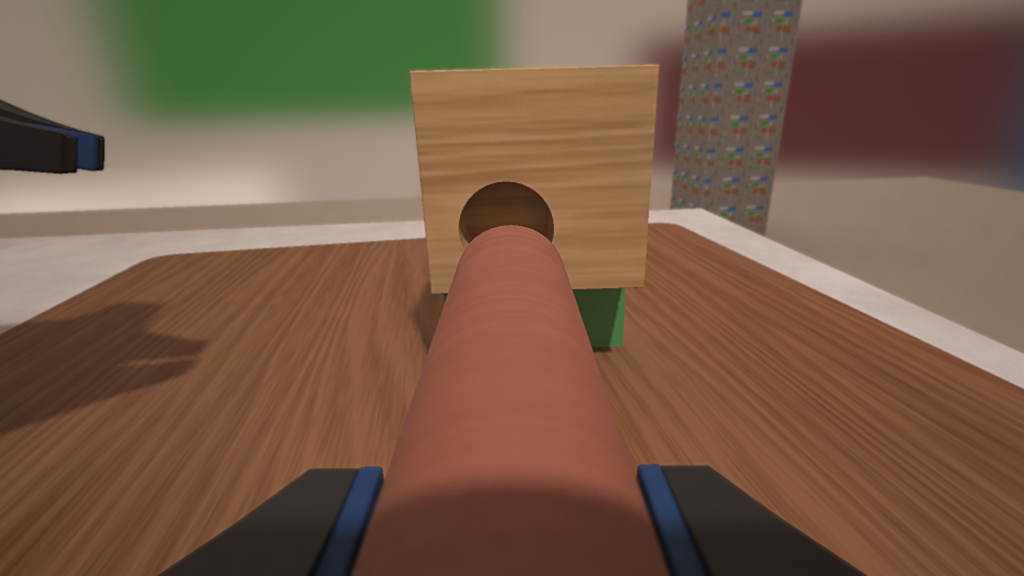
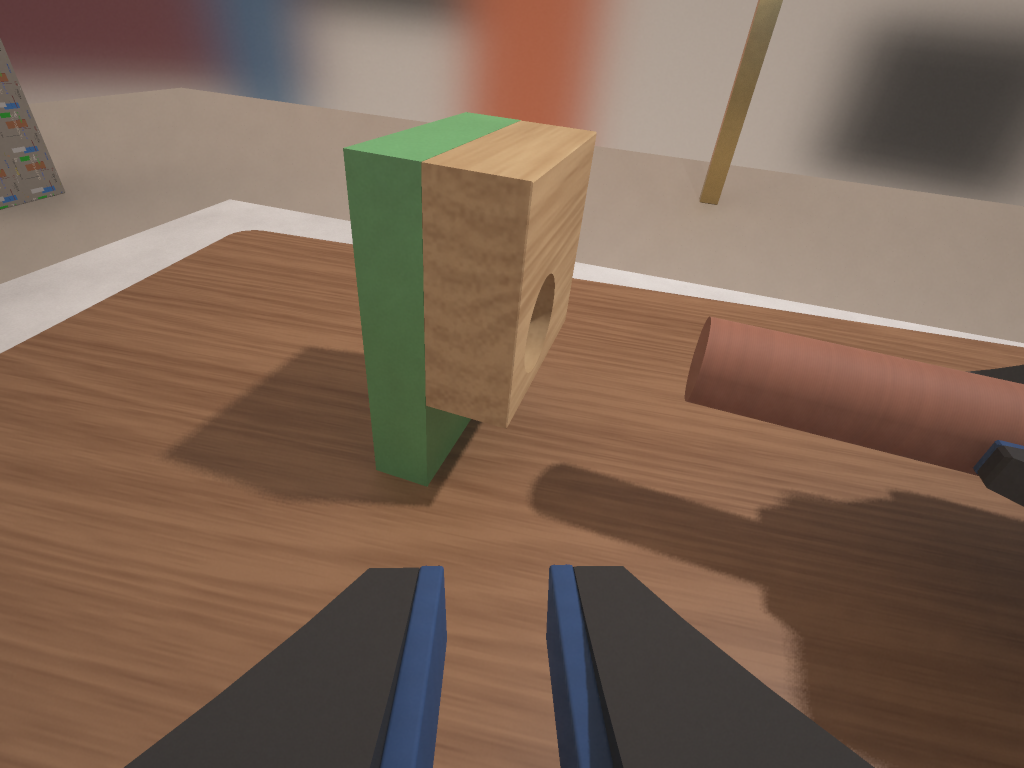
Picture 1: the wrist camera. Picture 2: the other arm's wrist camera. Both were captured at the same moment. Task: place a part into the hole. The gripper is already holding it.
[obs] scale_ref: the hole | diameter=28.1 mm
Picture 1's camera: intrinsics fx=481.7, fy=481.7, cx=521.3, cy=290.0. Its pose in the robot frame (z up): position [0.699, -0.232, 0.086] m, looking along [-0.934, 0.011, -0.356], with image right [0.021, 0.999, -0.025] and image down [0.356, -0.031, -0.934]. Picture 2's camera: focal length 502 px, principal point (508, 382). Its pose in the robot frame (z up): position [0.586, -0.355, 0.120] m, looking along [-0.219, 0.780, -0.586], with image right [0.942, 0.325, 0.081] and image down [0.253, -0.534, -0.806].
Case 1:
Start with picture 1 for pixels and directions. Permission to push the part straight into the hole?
Yes. It's lined up and straight, so push it straight in.
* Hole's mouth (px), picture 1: (506, 229)
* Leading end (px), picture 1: (510, 278)
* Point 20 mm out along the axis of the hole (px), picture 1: (505, 248)
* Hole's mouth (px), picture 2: (540, 324)
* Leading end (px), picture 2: (697, 359)
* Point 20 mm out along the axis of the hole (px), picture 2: (611, 341)
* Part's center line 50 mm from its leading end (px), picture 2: (911, 409)
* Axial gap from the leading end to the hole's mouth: 42.6 mm
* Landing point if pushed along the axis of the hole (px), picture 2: (541, 322)
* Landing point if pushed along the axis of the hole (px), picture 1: (510, 230)
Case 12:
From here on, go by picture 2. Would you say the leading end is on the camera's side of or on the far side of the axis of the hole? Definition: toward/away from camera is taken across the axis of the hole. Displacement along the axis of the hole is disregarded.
Far side
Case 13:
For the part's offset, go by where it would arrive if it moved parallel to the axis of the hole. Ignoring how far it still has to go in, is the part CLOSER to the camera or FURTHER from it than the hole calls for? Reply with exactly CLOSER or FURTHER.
FURTHER
